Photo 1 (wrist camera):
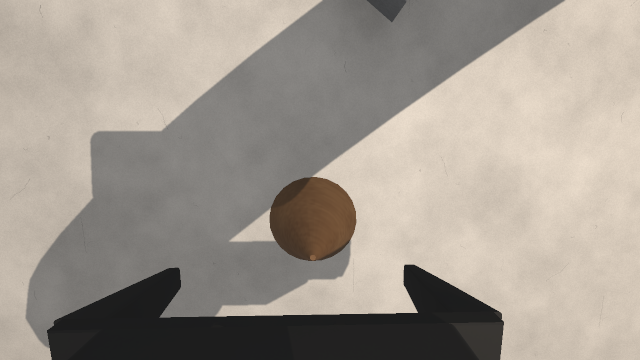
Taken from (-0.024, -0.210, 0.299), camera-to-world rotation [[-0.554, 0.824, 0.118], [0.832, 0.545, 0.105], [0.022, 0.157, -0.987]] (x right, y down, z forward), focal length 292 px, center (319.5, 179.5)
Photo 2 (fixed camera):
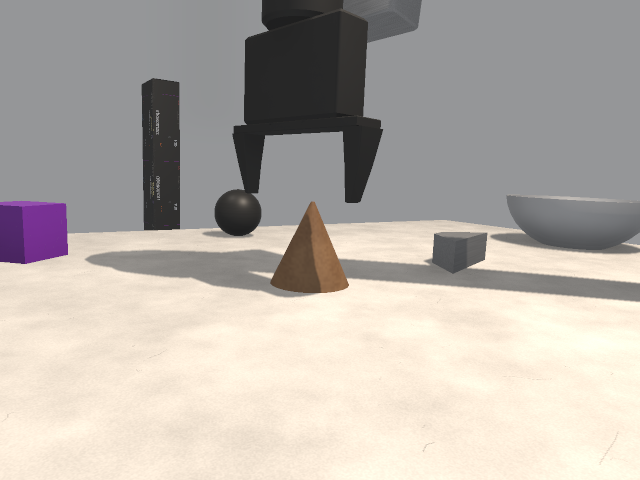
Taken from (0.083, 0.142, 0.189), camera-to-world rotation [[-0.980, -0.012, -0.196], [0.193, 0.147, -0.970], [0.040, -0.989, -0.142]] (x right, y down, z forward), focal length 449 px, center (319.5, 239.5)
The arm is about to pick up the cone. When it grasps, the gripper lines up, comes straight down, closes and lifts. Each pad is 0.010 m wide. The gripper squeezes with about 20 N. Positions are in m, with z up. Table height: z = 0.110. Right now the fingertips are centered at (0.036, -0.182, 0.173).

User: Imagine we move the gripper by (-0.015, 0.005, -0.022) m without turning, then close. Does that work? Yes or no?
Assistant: Yes
